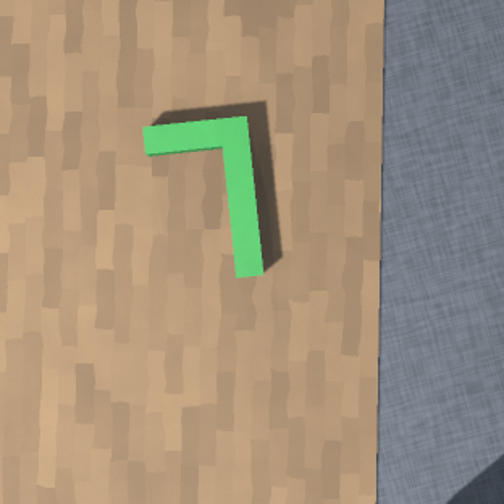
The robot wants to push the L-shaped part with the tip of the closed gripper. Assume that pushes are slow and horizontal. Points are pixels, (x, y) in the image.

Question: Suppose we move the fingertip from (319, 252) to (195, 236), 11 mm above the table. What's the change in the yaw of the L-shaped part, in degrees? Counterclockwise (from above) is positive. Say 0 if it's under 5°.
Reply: -41
